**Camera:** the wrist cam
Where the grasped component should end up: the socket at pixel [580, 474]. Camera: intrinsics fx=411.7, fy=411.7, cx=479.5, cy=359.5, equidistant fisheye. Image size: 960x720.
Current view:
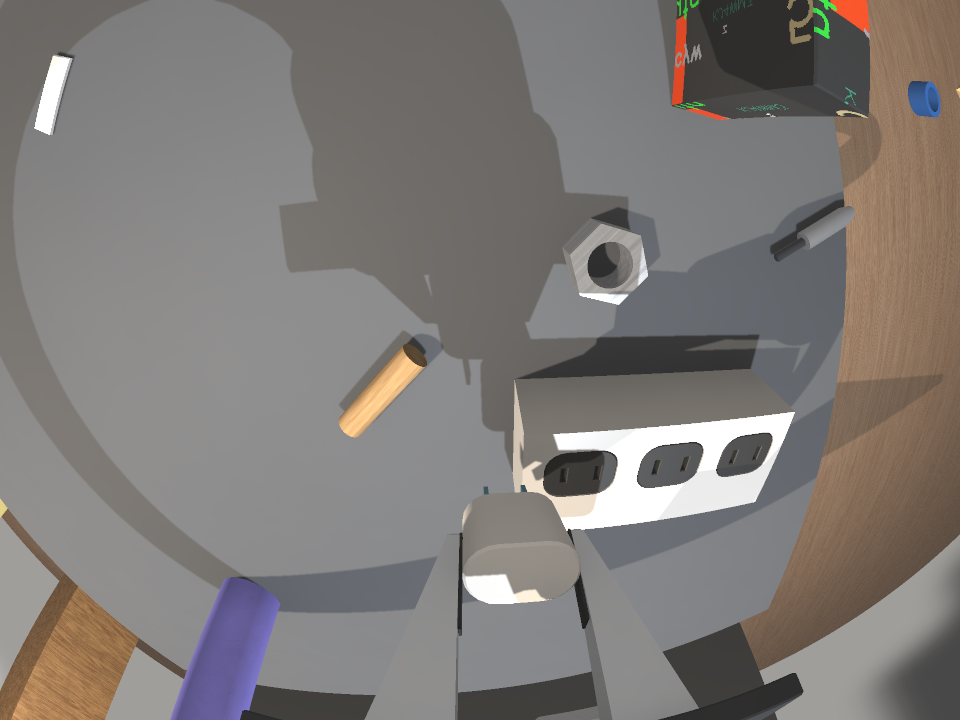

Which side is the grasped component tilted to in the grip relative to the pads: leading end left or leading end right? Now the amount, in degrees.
2 degrees left
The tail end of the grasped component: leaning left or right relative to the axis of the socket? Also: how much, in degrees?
6 degrees right
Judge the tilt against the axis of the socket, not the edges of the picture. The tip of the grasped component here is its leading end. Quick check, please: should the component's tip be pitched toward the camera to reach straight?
Yes
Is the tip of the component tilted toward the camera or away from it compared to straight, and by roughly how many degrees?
Away from the camera, 21°
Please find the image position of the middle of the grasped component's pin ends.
(504, 493)
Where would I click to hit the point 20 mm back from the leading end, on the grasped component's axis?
(510, 520)
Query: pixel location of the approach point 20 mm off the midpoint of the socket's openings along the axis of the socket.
(592, 515)
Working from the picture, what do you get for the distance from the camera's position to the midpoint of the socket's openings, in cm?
15.3 cm
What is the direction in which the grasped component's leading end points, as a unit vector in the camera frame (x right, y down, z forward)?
[-0.04, -0.09, 1.00]
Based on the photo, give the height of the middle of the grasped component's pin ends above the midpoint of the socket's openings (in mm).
6.7
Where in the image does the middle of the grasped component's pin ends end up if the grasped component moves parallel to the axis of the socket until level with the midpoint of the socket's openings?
(503, 480)
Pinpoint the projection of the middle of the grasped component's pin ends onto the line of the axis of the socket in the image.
(584, 487)
